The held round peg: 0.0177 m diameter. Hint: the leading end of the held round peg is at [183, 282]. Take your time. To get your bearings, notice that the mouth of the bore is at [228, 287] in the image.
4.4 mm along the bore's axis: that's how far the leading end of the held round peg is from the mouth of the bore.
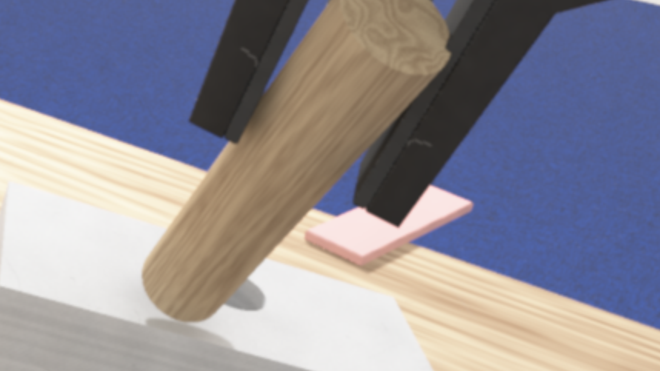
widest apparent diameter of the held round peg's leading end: 89 px
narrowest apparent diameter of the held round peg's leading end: 70 px
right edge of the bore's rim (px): [266, 304]
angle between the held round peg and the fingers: 23 degrees
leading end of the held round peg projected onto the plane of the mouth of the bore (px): [175, 301]
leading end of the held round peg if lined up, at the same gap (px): [236, 269]
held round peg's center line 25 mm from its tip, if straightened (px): [231, 170]
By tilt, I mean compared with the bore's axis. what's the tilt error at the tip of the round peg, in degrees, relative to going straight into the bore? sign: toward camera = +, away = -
-28°
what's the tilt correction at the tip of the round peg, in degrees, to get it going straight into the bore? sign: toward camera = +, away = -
+28°
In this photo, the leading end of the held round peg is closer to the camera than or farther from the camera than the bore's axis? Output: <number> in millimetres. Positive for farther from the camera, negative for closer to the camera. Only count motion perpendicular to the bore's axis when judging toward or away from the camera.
-16.8
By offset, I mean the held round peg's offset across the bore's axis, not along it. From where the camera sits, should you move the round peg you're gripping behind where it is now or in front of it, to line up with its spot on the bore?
Behind
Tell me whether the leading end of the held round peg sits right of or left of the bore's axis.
left
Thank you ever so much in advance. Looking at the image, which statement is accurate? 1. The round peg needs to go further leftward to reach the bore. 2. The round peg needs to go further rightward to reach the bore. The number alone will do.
2
